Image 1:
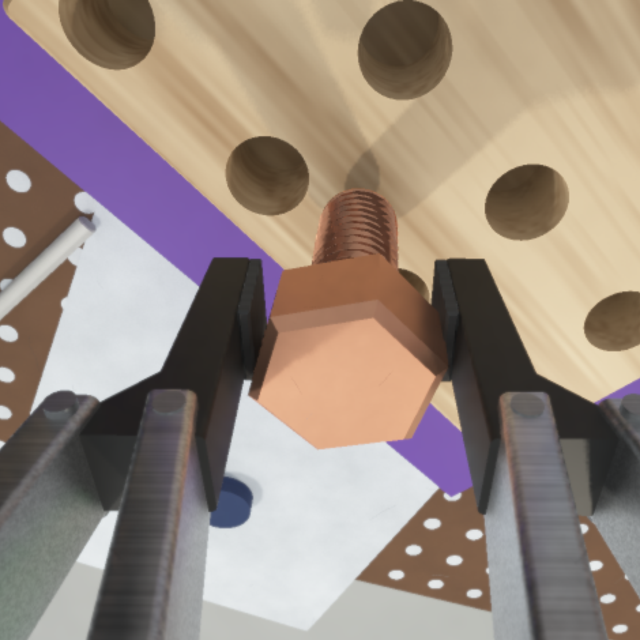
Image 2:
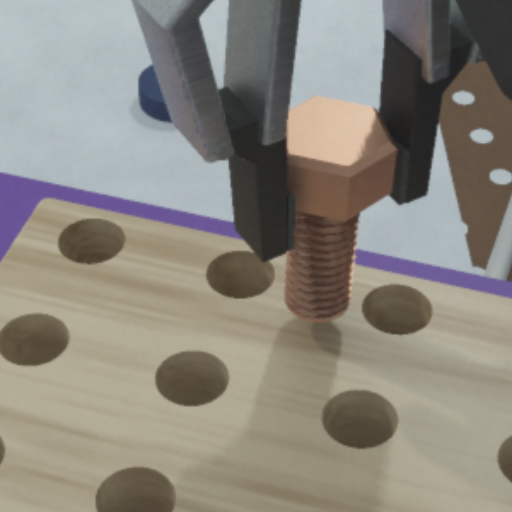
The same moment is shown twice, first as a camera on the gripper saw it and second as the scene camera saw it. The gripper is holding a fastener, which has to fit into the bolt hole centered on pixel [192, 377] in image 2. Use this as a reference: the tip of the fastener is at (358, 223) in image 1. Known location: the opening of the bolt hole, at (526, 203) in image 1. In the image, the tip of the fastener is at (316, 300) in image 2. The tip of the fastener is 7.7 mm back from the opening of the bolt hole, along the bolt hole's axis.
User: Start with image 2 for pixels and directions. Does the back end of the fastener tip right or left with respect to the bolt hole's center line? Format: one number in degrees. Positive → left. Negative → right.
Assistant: -2

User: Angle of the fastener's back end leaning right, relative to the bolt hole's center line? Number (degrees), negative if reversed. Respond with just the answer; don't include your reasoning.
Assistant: +2

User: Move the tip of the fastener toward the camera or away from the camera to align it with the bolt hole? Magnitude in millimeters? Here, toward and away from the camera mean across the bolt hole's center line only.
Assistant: Toward, 24 mm

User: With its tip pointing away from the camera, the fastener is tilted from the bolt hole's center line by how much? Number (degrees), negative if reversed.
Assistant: -1

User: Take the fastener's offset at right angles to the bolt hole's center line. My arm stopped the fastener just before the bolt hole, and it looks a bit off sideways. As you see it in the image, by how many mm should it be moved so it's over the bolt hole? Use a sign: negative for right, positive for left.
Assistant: +36 mm

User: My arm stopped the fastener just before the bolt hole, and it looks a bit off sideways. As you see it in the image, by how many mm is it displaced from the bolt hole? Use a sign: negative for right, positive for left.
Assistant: -36 mm
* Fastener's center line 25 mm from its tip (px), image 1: (354, 274)
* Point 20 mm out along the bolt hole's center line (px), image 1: (544, 240)
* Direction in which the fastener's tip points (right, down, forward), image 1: [0.07, -0.57, 0.82]
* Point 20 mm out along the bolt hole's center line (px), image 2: (190, 329)
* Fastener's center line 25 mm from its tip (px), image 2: (322, 237)
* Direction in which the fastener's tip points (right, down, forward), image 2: [-0.03, 0.75, 0.67]
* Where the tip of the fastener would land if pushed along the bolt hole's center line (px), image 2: (315, 318)
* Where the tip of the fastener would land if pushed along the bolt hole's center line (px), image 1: (358, 210)
